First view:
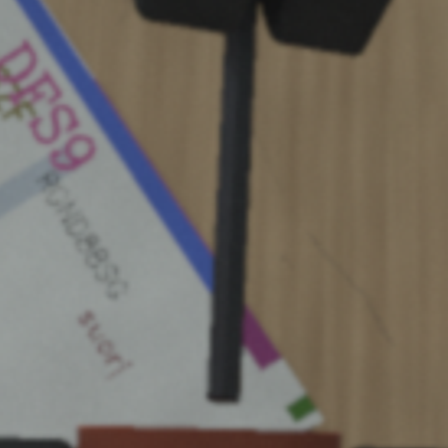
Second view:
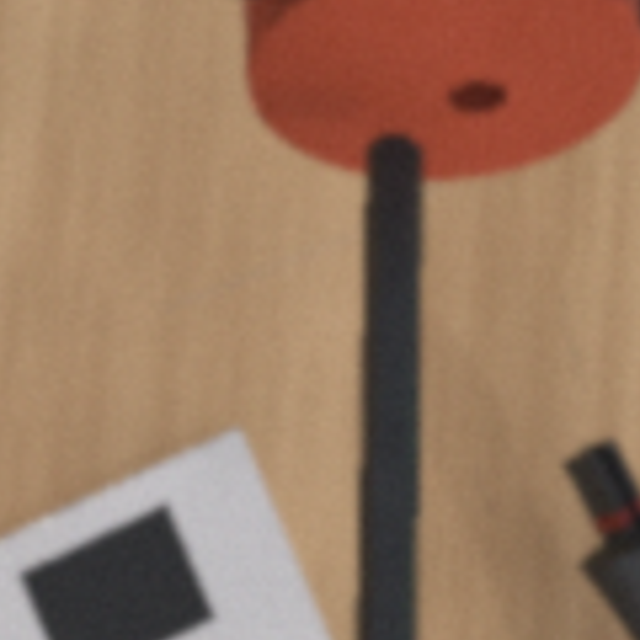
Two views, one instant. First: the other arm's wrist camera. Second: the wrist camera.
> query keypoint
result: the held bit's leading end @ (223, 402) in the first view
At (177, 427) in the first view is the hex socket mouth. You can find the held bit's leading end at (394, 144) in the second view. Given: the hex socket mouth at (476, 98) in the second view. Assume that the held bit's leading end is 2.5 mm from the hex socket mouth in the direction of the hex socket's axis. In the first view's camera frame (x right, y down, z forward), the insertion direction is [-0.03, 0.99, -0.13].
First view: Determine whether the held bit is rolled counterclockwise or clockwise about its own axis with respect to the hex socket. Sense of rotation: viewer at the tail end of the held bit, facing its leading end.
Counterclockwise
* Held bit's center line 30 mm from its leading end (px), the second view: (387, 609)
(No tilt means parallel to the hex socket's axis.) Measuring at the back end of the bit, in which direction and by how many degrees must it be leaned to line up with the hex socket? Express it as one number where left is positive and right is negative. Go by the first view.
+1.7°
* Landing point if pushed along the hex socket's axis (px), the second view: (392, 110)
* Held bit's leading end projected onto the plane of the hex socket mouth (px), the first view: (223, 429)
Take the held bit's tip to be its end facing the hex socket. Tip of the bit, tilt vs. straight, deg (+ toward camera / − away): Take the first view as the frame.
5.9°
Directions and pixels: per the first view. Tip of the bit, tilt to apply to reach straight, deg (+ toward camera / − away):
-5.9°
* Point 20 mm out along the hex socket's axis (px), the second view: (501, 385)
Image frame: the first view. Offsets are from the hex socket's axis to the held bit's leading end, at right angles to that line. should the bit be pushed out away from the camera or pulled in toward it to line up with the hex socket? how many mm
pulled in toward the camera, 3.1 mm
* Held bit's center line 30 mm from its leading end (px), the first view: (237, 93)
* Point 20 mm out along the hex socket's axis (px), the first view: (182, 211)
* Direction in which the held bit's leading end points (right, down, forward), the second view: [0.05, -0.89, 0.46]
